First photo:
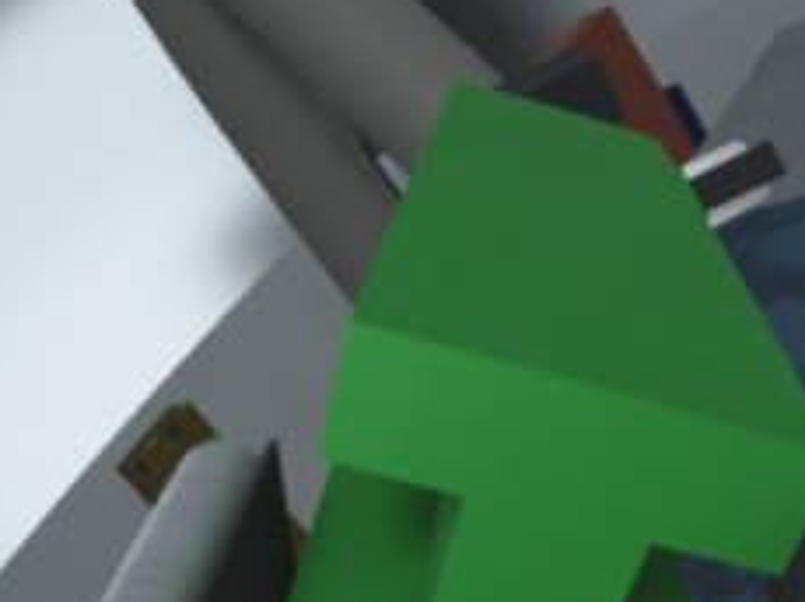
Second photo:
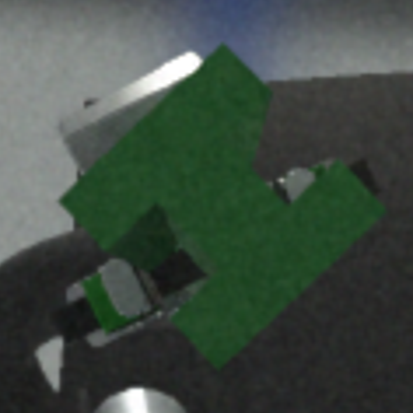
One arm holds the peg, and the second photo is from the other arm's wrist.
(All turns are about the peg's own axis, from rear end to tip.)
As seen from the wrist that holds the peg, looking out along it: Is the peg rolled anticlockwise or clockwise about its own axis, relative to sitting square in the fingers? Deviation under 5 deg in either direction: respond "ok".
clockwise
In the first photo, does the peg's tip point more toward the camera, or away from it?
away
